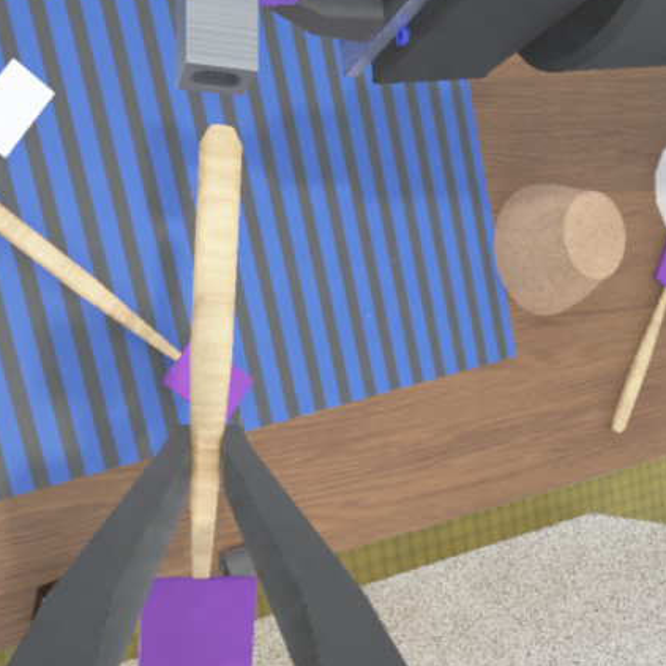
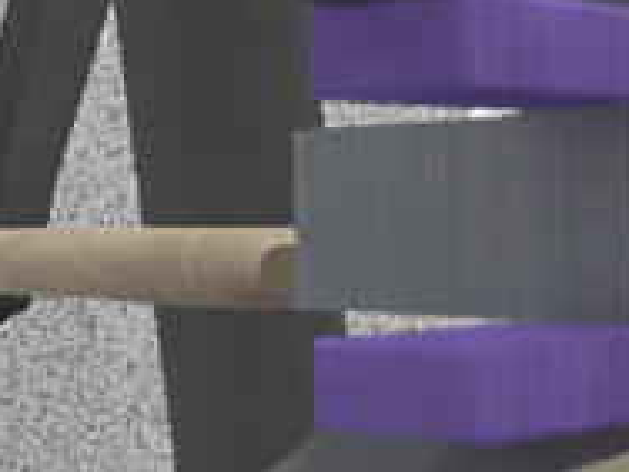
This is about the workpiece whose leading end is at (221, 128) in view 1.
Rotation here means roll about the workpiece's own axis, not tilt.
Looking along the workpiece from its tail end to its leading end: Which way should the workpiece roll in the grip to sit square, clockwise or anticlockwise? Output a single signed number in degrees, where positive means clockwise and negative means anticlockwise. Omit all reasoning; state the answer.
-13
